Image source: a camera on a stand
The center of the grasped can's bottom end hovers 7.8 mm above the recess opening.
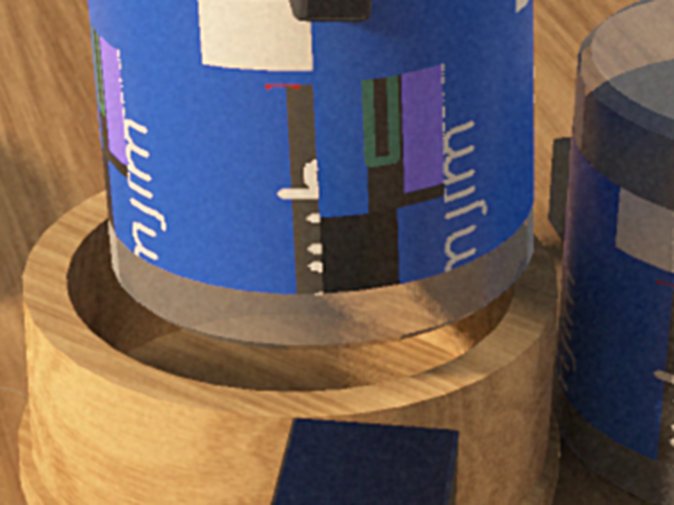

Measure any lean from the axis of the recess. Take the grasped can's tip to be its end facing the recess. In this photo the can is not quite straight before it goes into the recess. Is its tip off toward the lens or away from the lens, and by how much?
Toward the lens, 2°

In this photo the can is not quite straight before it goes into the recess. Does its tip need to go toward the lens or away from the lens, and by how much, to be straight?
Away from the lens, 2°

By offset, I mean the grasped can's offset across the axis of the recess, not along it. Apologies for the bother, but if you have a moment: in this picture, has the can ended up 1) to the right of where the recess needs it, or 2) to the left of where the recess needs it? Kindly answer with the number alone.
1

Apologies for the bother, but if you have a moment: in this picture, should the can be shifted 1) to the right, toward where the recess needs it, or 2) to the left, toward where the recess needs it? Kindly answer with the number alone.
2

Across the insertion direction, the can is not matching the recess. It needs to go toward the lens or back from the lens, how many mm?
Back from the lens, 8 mm.

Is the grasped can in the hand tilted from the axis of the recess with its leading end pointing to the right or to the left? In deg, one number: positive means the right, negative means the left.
3

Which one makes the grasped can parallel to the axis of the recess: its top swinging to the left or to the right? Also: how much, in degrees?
Right, 3°
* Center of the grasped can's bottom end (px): (323, 254)
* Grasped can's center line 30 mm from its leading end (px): (315, 69)
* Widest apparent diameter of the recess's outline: 447 px
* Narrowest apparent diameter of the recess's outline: 219 px
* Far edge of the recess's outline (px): (293, 172)
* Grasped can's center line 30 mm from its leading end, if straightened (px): (326, 71)
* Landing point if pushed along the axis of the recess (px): (323, 299)
